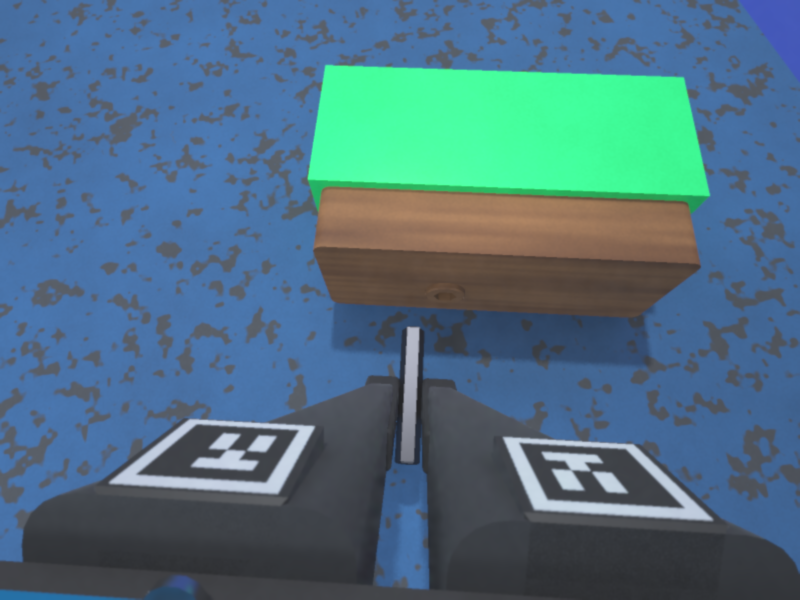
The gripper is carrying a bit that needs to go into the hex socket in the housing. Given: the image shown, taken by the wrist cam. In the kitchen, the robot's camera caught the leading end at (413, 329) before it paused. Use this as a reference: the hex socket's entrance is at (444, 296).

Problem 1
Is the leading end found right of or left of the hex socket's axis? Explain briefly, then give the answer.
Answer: Leading end at (413, 329), hex socket at (444, 296)
Gap along the axis ≈ 11.3 mm
Pushed straight in, it lands at (415, 289)
Its miss has a component of 29.8 px left
Scale that way ≈ 3.67 px/mm
Offset = 29.8 / 3.67 = 8.1 mm
Answer: Left

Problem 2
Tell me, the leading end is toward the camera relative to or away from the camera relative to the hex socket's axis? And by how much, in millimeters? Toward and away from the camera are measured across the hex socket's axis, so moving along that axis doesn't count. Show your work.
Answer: Leading end at (413, 329), hex socket at (444, 296)
Gap along the axis ≈ 11.3 mm
Pushed straight in, it lands at (415, 289)
Its miss has a component of 5.8 px toward the camera
Scale that way ≈ 1.43 px/mm
Offset = 5.8 / 1.43 = 4.1 mm
Answer: Toward, 4.1 mm

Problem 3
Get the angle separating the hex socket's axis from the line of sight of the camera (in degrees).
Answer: 67 deg

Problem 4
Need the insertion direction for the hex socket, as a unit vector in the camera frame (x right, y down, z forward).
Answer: [0.06, -0.93, 0.38]

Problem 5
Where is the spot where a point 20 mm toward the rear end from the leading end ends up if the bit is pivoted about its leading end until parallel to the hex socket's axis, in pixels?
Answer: (409, 406)
